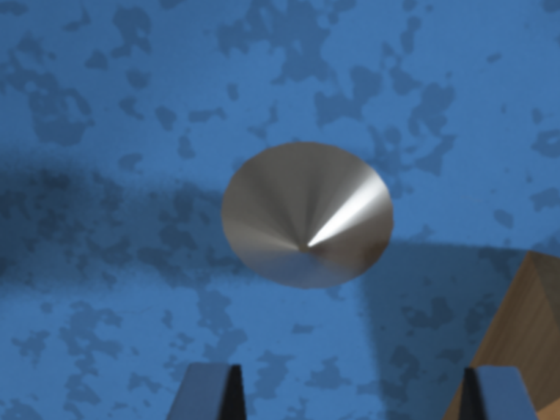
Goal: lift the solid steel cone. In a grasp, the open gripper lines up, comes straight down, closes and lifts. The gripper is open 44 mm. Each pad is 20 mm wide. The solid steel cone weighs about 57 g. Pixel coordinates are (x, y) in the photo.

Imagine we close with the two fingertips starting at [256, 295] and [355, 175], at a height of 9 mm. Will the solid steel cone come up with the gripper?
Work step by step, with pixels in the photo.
Way in: clear.
The fingers overlap it by 4 mm from their tips.
They meet a corner or a slope.
That's too steep for friction to hold.
Answer: No
